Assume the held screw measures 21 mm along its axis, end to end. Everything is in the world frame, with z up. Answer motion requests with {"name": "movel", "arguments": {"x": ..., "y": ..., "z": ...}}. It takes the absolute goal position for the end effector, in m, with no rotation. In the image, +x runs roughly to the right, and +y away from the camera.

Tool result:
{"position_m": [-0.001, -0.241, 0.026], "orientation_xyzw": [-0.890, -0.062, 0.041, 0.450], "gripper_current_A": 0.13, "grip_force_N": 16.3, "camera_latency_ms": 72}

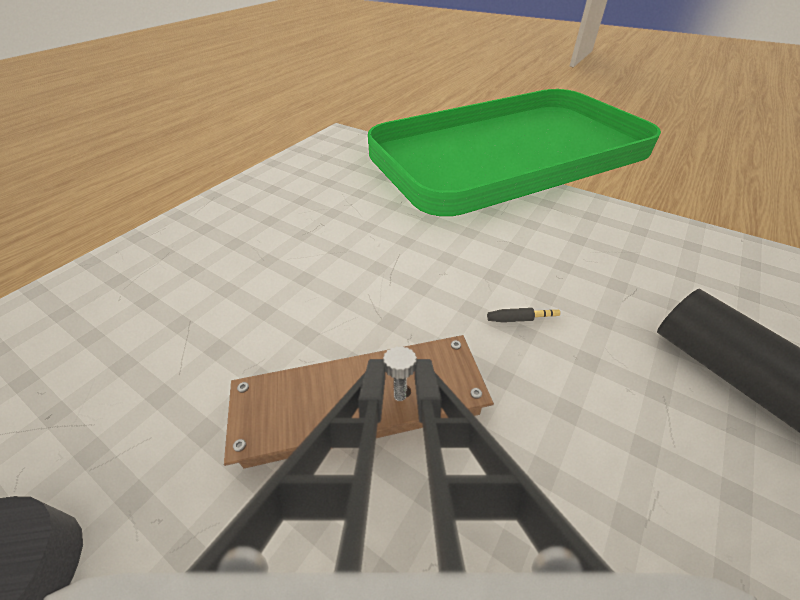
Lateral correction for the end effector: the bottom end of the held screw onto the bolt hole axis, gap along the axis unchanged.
{"name": "movel", "arguments": {"x": 0.000, "y": -0.237, "z": 0.026}}
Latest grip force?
16.3 N
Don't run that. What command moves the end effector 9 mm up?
{"name": "movel", "arguments": {"x": -0.001, "y": -0.241, "z": 0.035}}
